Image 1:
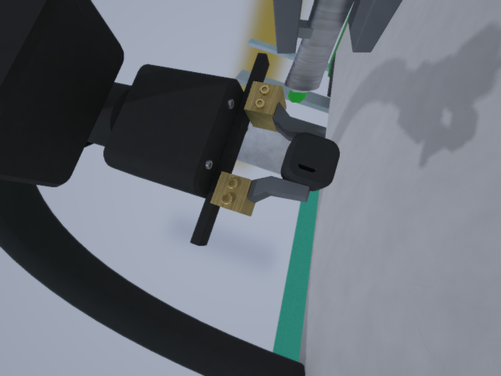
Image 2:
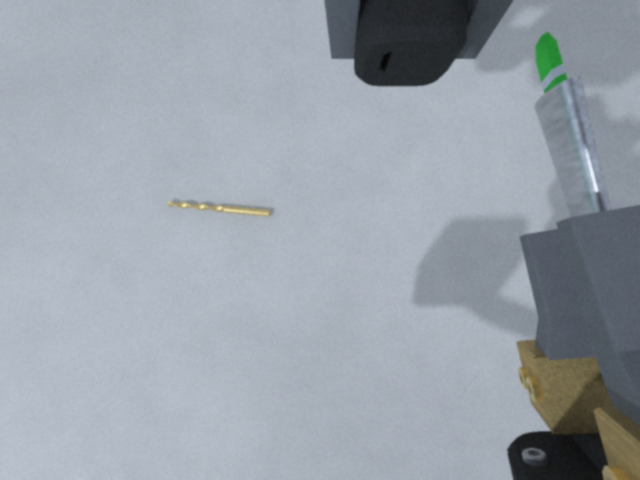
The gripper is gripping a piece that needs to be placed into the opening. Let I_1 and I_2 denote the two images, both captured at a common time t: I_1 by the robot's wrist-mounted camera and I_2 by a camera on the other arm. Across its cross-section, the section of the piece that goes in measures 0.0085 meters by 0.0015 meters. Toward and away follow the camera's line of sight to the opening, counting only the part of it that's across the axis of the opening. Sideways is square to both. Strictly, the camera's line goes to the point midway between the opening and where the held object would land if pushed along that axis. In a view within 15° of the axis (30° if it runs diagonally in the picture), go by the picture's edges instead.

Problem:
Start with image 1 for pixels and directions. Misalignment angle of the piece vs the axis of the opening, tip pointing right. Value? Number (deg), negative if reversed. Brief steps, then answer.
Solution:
Tip at (295, 101)
30 mm back along its center line: (315, 48)
If it were straight, that would be at (311, 63)
The difference has a component of 5.1 px right
At about 2.74 px/mm, that's 5.1 / 2.74 = 1.9 mm
Its tail end leans asin(1.9 / 30) = 4° that way, so its tip points left
=> -4
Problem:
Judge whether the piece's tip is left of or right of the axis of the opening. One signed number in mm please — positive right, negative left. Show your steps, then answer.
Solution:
Tip at (295, 101), opening at (306, 168)
Gap along the axis ≈ 3.8 mm
Pushed straight in, it lands at (294, 105)
Its miss has a component of 11.2 px left
Scale that way ≈ 2.07 px/mm
Offset = 11.2 / 2.07 = 5.4 mm
=> -5.4
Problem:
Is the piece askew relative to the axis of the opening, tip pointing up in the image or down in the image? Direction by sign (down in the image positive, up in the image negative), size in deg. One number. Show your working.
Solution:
Tip at (295, 101)
30 mm back along its center line: (315, 48)
If it were straight, that would be at (311, 63)
The difference has a component of 16.8 px up in the image
At about 2.53 px/mm, that's 16.8 / 2.53 = 6.6 mm
Its tail end leans asin(6.6 / 30) = 13° that way, so its tip points down in the image
=> 13
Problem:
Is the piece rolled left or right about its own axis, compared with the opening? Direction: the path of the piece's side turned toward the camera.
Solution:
right
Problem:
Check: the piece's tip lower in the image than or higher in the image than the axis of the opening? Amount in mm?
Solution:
higher, 31.3 mm
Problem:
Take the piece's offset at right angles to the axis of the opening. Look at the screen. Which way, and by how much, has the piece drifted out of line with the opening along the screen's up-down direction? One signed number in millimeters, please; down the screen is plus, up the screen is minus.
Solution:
-31.3 mm
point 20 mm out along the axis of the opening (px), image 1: (319, 158)
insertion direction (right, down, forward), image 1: [-0.05, 0.16, 0.99]
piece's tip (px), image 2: (540, 39)
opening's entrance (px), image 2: (385, 62)
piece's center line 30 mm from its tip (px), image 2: (582, 186)
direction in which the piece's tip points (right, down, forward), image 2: [-0.23, -0.97, 0.05]
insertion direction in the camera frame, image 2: [0.00, -1.00, 0.05]
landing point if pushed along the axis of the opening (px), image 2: (540, 21)
